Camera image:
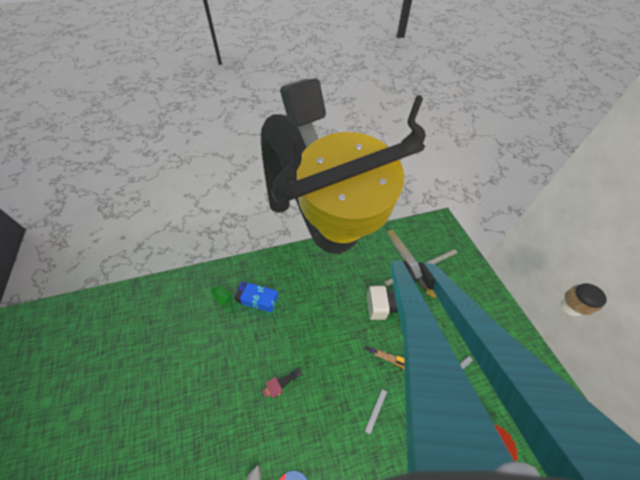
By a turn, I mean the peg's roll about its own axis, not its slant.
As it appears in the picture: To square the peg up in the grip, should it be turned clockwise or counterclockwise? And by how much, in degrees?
clockwise, 31°
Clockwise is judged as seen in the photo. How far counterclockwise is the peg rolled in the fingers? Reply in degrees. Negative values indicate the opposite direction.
+31
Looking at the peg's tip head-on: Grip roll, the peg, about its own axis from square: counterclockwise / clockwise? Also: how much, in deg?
clockwise, 31°
